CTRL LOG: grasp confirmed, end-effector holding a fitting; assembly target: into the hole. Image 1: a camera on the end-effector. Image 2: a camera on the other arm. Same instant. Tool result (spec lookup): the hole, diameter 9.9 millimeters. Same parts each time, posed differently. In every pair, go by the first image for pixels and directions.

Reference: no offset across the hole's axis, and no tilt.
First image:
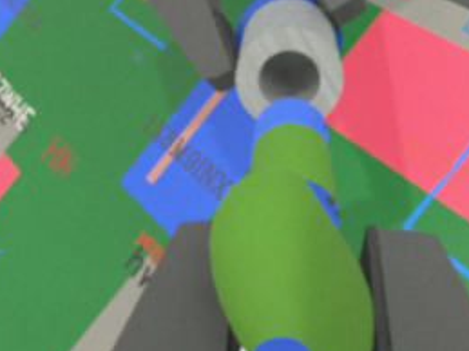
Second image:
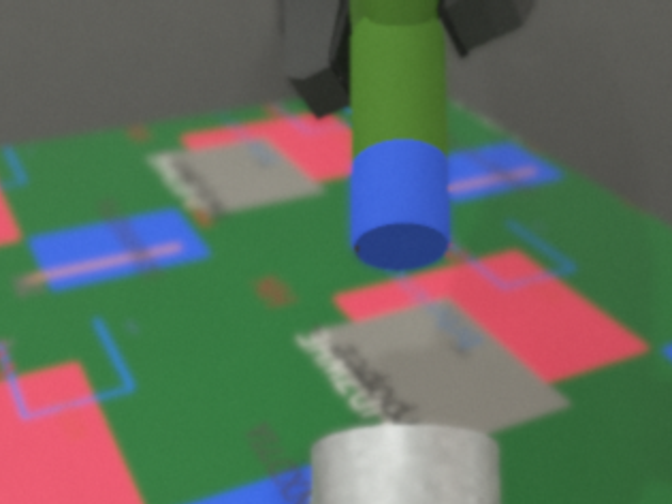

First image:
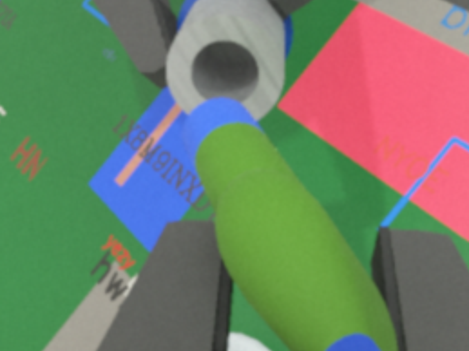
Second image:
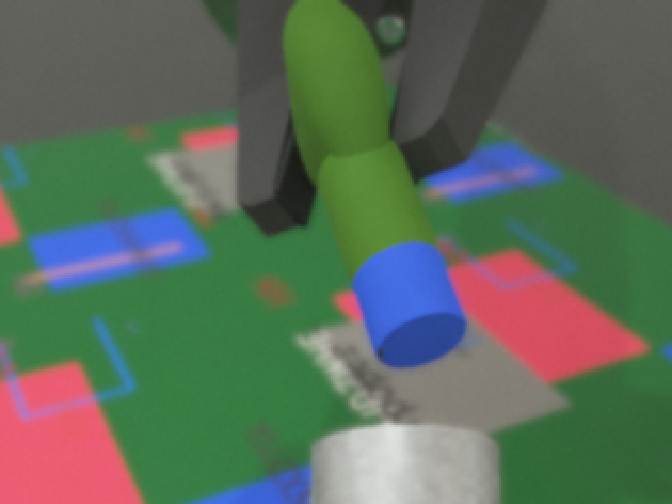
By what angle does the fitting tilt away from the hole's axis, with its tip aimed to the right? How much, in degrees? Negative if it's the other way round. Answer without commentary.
-18
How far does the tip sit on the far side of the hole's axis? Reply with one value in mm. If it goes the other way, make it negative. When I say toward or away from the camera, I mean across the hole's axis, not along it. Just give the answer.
3.7
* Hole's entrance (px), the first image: (224, 73)
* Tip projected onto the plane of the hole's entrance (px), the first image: (224, 98)
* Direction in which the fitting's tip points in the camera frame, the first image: [-0.27, -0.45, 0.85]
